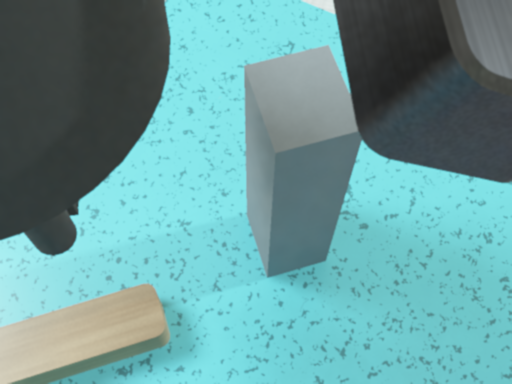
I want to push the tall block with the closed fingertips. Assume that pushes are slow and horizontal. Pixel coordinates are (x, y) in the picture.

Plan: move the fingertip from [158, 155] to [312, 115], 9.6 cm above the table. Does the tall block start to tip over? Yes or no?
Yes
